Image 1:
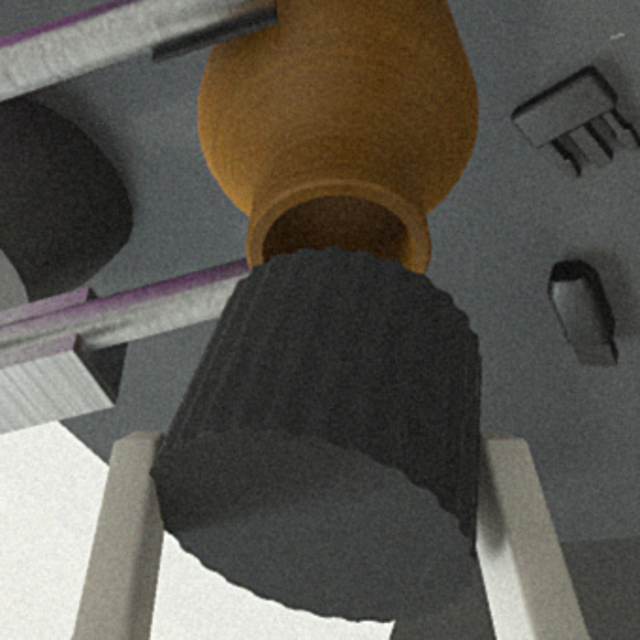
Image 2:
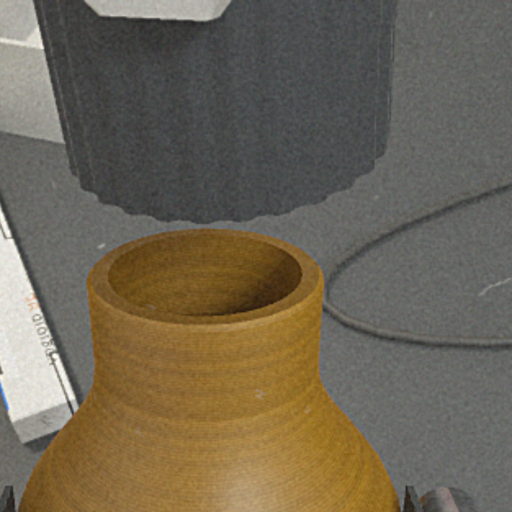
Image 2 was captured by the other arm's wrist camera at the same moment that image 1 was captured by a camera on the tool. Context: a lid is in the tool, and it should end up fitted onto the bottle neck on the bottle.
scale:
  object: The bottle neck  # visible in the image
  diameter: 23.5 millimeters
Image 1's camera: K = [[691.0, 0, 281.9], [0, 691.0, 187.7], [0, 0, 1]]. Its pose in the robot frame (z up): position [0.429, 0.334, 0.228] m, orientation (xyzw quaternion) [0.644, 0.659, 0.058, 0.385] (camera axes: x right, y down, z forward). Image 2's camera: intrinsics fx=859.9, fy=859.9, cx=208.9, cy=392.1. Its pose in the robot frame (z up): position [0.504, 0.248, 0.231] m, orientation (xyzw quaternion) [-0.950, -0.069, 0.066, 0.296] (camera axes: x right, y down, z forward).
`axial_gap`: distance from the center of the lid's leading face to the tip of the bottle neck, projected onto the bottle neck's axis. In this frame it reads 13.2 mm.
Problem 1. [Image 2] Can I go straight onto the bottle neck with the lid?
Not yet. Swing the lid's back end 4.4° right and 10.5° to the far side, pivoting on its leading end. Shift the lid 2.2 mm left. Then guide it straight on.
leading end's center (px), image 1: (347, 347)
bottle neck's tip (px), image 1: (337, 256)
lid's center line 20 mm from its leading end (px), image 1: (308, 512)
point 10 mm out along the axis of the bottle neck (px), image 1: (338, 314)
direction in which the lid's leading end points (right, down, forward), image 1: [0.25, -0.56, 0.79]
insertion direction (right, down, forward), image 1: [0.06, -0.59, 0.80]
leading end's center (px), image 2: (226, 137)
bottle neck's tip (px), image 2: (205, 271)
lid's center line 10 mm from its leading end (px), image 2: (217, 26)
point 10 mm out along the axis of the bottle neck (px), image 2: (203, 172)
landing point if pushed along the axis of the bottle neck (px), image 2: (227, 269)
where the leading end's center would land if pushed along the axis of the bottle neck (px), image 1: (345, 268)
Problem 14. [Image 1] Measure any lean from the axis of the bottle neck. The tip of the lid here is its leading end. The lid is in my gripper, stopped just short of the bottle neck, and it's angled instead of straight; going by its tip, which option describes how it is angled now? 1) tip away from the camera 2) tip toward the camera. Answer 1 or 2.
1
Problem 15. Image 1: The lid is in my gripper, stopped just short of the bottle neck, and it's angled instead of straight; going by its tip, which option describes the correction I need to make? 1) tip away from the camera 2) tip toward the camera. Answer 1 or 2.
2
